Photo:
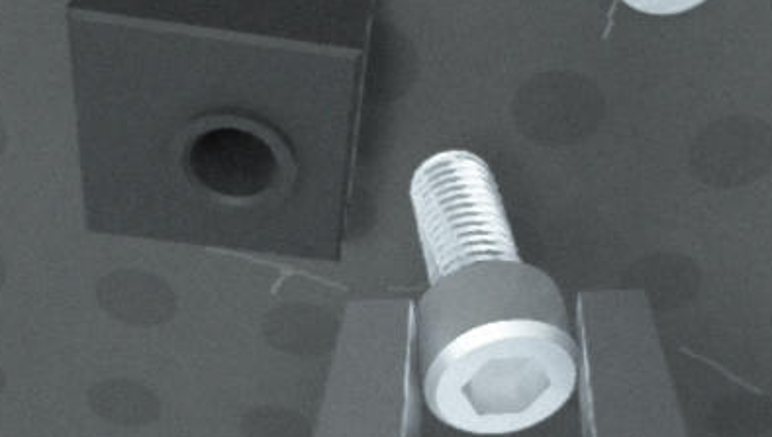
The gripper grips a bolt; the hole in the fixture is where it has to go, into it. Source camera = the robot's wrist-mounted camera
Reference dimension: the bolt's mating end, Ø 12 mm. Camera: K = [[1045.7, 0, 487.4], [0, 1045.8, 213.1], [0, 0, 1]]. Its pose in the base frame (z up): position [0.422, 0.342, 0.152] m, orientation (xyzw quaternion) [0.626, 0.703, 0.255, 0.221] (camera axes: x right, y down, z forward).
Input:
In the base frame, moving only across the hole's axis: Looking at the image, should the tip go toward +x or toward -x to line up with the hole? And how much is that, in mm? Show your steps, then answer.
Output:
Move to the right ≈ -31.2 mm, along [0.10, 1.00, 0.00]
Move away from the viewer ≈ 8.6 mm, along [1.00, -0.10, 0.00]
x: -31.2 × 0.1 + 8.6 × 1.0 = 5.5 mm
Answer: 5.5 mm +x

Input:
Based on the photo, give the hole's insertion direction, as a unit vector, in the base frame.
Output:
[0.00, 0.00, -1.00]

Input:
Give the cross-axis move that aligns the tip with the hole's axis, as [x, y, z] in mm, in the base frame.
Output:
[5.5, -31.9, 0.0]

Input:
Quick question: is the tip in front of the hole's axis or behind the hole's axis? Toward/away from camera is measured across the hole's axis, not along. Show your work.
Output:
Tip at (451, 182), hole at (232, 167)
Gap along the axis ≈ 6.1 mm
Pushed straight in, it lands at (452, 156)
Its miss has a component of 47.0 px toward the viewer
Scale that way ≈ 5.43 px/mm
Offset = 47.0 / 5.43 = 8.7 mm
Answer: In front

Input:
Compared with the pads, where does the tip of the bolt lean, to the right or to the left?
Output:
Left

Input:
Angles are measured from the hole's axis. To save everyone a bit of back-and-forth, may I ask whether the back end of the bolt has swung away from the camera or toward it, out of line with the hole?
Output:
Toward

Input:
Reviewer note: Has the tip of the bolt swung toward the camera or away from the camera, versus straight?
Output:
The tip has swung 2° away from the camera.

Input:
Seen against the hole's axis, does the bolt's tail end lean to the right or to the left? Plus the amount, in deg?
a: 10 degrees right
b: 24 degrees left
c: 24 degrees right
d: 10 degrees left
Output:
a

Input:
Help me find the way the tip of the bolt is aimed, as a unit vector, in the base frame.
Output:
[0.02, -0.18, -0.98]

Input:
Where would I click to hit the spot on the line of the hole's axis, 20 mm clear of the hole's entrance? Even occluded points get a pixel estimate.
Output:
(205, 257)
